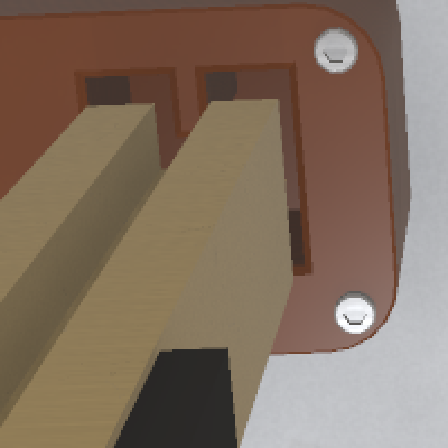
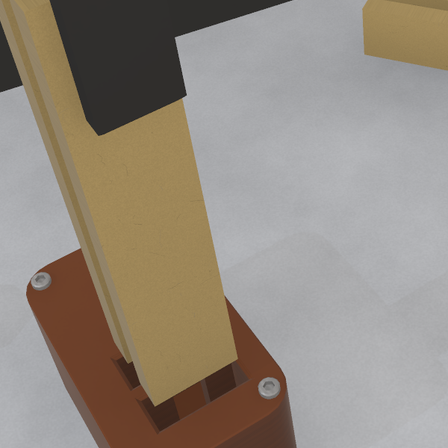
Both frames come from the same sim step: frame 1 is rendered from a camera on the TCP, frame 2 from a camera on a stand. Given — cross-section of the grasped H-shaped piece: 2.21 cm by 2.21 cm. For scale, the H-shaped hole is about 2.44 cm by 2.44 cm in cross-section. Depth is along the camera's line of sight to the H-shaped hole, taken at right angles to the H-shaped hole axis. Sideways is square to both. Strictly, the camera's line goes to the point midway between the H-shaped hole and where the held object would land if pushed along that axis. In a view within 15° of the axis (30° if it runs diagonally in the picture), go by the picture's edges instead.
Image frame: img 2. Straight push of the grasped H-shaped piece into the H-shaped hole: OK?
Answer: Yes. It's lined up and straight, so guide it straight in.

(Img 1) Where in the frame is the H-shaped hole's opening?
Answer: (195, 174)

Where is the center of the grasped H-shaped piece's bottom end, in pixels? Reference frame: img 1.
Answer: (192, 195)

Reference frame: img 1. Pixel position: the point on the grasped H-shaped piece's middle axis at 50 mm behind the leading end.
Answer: (114, 332)

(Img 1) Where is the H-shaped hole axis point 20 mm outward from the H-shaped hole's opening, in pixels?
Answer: (170, 219)

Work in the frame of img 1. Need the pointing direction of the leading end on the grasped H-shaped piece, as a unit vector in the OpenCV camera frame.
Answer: [-0.01, -0.36, 0.93]

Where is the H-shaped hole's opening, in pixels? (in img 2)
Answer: (180, 367)

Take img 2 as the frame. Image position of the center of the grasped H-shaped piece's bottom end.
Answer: (175, 350)

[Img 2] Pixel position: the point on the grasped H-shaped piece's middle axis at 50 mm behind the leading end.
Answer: (134, 206)

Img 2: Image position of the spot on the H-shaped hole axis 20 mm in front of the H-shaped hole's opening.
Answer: (166, 317)

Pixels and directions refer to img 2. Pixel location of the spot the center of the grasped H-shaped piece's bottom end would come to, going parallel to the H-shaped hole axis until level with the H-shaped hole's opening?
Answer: (180, 370)

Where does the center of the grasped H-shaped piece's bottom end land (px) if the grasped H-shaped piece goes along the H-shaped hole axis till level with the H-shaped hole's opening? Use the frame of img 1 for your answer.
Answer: (202, 177)
